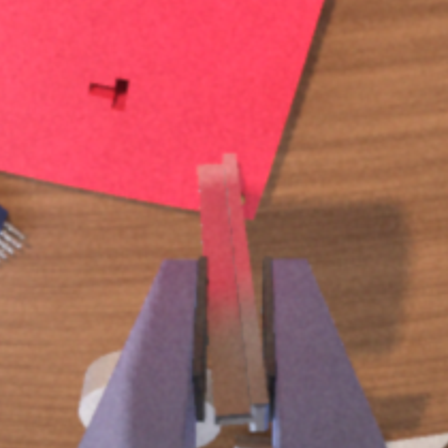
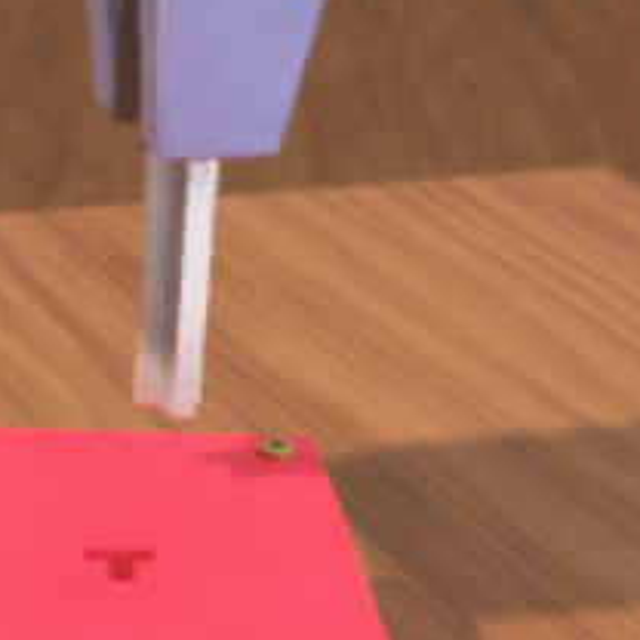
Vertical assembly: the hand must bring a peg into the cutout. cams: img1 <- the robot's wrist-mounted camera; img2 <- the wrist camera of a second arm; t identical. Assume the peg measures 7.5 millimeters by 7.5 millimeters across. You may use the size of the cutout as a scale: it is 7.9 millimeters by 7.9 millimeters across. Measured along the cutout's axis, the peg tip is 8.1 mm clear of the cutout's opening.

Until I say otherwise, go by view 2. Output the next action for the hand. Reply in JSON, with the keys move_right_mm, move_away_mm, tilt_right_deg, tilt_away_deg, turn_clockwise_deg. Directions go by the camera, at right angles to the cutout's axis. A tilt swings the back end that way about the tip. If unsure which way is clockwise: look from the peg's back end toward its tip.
{"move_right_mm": -4.1, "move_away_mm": -24.6, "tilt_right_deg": 2, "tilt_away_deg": -5, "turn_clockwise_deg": 13}
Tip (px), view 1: [216, 167]
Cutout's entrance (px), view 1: [107, 92]
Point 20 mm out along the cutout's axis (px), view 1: [90, 153]
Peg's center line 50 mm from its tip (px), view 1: [237, 377]
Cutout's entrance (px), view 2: [121, 565]
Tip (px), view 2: [172, 411]
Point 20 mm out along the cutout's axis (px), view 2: [136, 394]
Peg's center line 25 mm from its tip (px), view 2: [187, 194]
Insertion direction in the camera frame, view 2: [-0.04, 0.84, 0.55]
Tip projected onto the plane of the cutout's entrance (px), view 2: [166, 474]
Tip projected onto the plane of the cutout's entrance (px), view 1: [217, 143]
